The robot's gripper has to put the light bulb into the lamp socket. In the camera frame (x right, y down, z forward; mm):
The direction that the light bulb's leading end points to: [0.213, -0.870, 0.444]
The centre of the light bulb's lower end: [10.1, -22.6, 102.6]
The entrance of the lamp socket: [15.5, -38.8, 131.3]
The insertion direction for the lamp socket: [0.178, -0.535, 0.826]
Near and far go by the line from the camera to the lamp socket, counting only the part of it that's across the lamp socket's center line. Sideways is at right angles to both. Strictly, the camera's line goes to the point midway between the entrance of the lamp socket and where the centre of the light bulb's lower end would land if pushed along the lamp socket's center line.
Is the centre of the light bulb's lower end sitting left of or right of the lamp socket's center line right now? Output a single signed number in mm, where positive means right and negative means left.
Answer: +0.2

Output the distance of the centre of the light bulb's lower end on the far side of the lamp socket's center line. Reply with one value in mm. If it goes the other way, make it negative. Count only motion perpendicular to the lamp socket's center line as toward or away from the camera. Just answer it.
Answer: -2.1

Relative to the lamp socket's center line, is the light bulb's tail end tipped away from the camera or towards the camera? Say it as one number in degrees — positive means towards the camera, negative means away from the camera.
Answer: -29.4
